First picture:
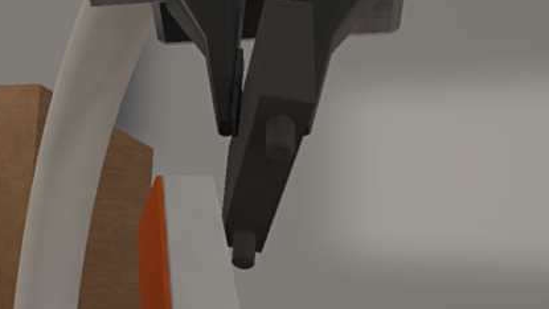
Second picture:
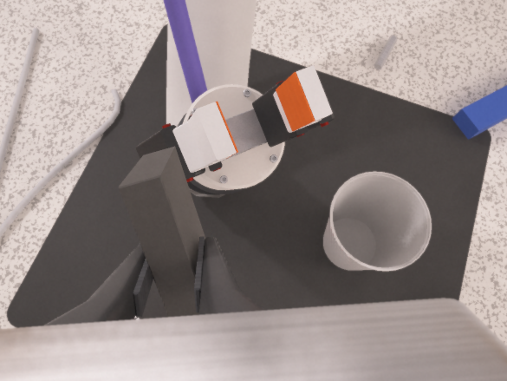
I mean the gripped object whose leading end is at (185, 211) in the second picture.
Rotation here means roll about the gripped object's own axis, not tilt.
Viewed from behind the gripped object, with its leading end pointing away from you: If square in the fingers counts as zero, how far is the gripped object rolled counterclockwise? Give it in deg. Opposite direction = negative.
13
